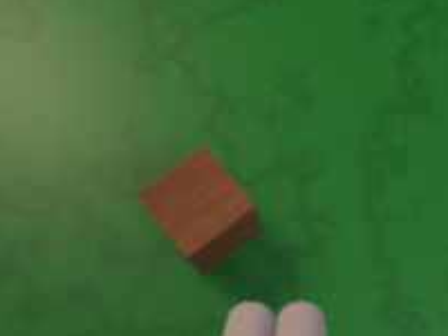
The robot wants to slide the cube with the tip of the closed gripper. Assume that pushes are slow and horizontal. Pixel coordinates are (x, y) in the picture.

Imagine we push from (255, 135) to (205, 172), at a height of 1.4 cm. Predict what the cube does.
It slides, and turns counterclockwise by about 25° (seen from above).
